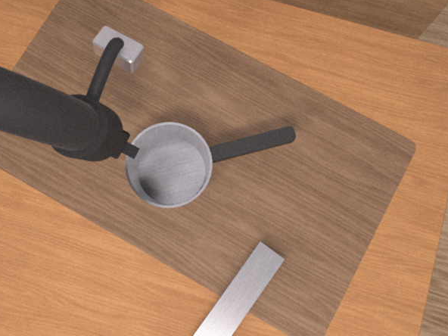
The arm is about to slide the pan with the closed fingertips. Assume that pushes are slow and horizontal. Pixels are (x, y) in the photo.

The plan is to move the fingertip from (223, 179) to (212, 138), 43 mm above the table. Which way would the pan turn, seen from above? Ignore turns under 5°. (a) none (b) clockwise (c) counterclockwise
c

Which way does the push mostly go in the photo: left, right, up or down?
up
